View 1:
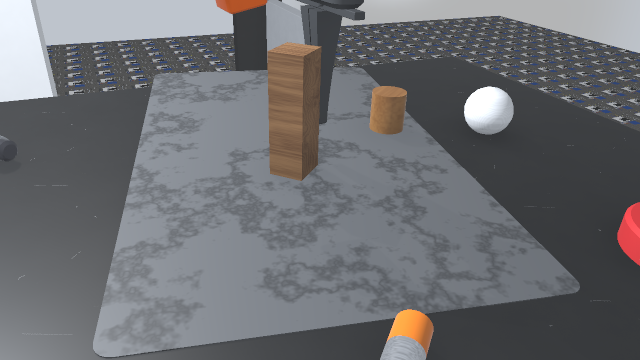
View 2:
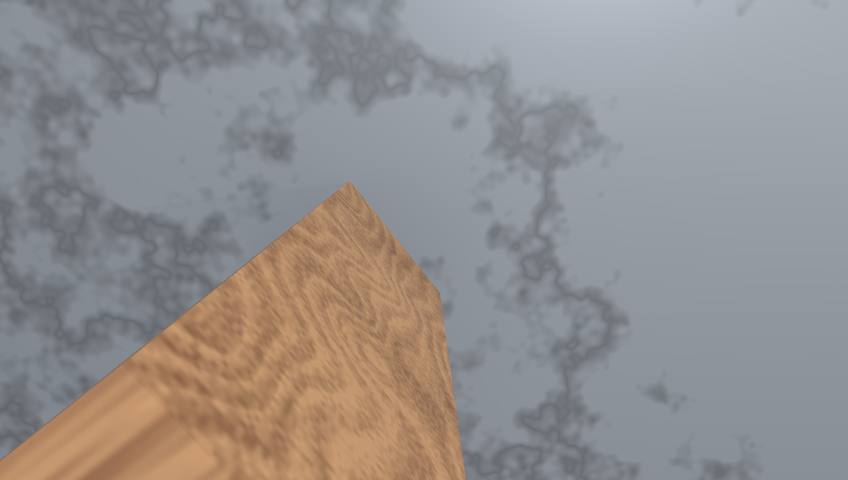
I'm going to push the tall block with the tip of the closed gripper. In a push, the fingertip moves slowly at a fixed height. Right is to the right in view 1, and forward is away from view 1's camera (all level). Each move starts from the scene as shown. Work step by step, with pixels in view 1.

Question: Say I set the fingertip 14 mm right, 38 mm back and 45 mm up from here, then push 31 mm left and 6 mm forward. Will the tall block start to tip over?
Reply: Center of mass: (294, 112)
Path: (336, 88) to (299, 85)
The push is 78 mm up, and the edge of the base is 16 mm past the center of mass.
Tipping takes table friction over about 0.2, and most tables have more.
Answer: Yes

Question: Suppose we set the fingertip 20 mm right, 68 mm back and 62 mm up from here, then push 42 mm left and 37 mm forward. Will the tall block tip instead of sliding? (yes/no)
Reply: Center of mass: (294, 112)
Path: (346, 78) to (292, 63)
The push is 96 mm up, and the edge of the base is 17 mm past the center of mass.
Tipping takes table friction over about 0.2, and most tables have more.
Answer: yes

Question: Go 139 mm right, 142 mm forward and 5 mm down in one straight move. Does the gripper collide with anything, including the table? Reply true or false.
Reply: Path of the gripper's tip: (318, 121) to (436, 84)
Height above the table: 34 mm to 28 mm
After 81 mm, a finger hits the cylinder at (376, 93).
Answer: true
